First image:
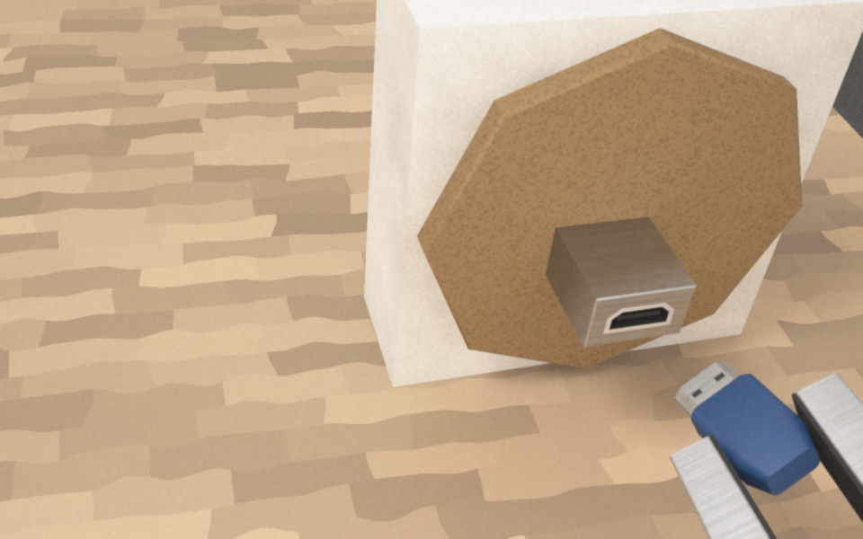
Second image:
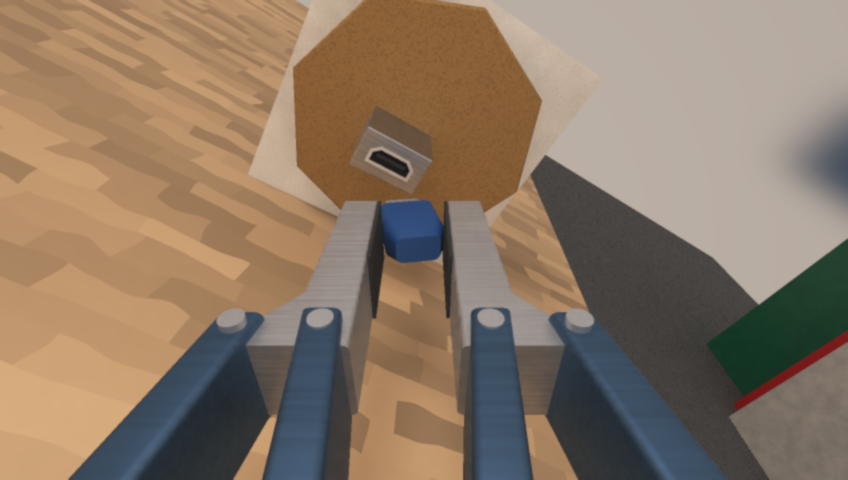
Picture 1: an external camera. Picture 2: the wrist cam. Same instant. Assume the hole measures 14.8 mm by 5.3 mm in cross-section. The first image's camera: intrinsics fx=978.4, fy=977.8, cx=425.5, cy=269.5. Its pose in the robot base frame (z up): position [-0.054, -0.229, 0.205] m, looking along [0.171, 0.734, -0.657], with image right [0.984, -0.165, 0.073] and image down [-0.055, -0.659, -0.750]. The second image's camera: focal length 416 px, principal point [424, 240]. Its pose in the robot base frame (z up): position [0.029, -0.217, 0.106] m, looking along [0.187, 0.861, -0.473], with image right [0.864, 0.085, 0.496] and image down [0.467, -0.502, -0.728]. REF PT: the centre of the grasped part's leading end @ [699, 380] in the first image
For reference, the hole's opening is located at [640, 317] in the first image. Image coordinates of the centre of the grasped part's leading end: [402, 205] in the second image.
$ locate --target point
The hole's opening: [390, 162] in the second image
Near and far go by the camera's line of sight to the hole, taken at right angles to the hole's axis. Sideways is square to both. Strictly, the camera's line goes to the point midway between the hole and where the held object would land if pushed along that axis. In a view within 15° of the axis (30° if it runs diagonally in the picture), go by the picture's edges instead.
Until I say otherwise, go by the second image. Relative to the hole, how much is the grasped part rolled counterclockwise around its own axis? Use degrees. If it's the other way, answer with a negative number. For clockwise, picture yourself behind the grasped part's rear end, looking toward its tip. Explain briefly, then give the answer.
Across its tip, its midline runs from [381, 207] to [423, 203]
Matched to the hole, that would run from [383, 196] to [420, 213]
So it's rolled about 30° counterclockwise
=> 30
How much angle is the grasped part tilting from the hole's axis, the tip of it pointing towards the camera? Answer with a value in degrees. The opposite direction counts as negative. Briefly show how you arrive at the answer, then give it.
Tip at [402, 205]
30 mm back along its center line: [417, 246]
If it were straight, that would be at [397, 258]
The difference has a component of 13.3 px towards the camera
At about 3.07 px/mm, that's 13.3 / 3.07 = 4.3 mm
Its rear end leans asin(4.3 / 30) = 8° that way, so its tip points away from the camera
=> -8
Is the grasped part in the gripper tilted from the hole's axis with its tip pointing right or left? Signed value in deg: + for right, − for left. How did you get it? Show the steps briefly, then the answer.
Tip at [402, 205]
30 mm back along its center line: [417, 246]
If it were straight, that would be at [397, 258]
The difference has a component of 17.8 px right
At about 3.73 px/mm, that's 17.8 / 3.73 = 4.8 mm
Its rear end leans asin(4.8 / 30) = 9° that way, so its tip points left
=> -9
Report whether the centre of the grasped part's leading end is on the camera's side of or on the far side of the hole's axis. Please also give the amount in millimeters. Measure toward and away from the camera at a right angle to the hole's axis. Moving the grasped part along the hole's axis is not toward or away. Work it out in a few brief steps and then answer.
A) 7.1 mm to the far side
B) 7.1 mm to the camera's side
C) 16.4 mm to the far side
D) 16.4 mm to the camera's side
The second image: tip at [402, 205], hole at [390, 162]
The first image: tip at [699, 380], hole at [640, 317]
Let g be the gap along the axis, d the offset away from the second image's camera, and s the offset to the right in the second image
s ≈ 5.8 mm
In the second image it looks 13.0 mm out along the axis: 0.39 g + 0.92 d - 0.05 s = 13.0
In the first image it looks 18.7 mm out along the axis: 0.79 g + 0.6 d + 0.13 s = 18.7
Solving: g = 17.3 mm, d = 7.1 mm
=> A
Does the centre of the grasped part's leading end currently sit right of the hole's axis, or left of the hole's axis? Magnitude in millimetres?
right, 5.8 mm
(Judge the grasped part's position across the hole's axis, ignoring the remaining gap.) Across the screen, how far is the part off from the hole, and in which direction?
5.8 mm to the right
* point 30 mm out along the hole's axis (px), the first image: [699, 414]
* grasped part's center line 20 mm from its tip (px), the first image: [755, 434]
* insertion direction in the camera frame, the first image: [-0.26, -0.65, 0.71]
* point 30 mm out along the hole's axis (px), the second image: [383, 202]
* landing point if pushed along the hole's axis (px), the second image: [404, 182]
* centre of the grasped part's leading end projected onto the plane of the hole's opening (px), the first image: [666, 326]
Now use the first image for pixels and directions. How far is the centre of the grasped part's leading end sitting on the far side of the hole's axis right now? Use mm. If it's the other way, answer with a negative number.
8.1
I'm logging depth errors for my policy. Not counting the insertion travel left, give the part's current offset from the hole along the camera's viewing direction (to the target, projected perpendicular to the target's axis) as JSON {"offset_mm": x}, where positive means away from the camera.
{"offset_mm": 8.1}
